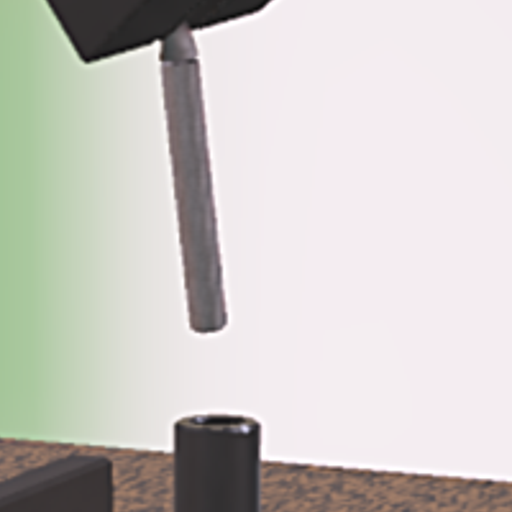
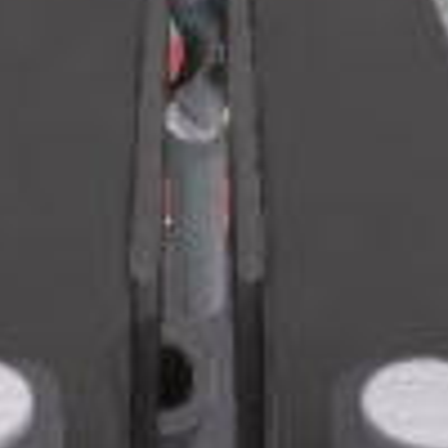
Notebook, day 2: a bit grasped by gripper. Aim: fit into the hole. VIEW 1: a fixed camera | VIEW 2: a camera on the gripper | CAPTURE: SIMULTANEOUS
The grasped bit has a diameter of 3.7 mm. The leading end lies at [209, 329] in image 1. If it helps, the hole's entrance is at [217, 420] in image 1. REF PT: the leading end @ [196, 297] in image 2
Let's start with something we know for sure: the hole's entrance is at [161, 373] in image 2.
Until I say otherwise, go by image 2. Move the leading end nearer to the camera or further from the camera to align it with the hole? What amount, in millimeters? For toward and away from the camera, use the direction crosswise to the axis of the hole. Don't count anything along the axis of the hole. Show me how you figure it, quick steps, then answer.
Image 2: leading end at [196, 297], hole at [161, 373]
Image 1: leading end at [209, 329], hole at [217, 420]
Let g be the gap along the axis, d the offset away from image 2's camera, and s the offset to the right in image 2
s ≈ 0.5 mm
In image 2 it looks 5.5 mm out along the axis: 0.4 g + 0.92 d = 5.5
In image 1 it looks 8.8 mm out along the axis: 0.98 g + 0.16 d + 0.09 s = 8.8
Solving: g = 8.6 mm, d = 2.3 mm
=> nearer, 2.3 mm
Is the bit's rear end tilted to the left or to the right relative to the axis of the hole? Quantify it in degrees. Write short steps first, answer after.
Leading end at [196, 297]
30 mm back along its center line: [196, 75]
If it were straight, that would be at [278, 79]
The difference has a component of 78.1 px to the left
At about 17.09 px/mm, that's 78.1 / 17.09 = 4.6 mm
Its rear end leans asin(4.6 / 30) = 9° that way, so its leading end points to the right
=> left, 9°
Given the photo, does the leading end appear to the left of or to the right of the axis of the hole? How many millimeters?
right, 0.5 mm
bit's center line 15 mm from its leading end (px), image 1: [192, 174]
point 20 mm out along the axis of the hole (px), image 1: [217, 210]
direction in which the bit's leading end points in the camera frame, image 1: [0.14, 0.94, 0.32]
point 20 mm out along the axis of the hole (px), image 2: [206, 250]
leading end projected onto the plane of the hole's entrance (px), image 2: [177, 347]
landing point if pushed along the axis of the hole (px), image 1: [209, 416]
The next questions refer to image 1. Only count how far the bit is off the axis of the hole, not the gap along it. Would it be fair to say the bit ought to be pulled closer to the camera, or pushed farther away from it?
pulled
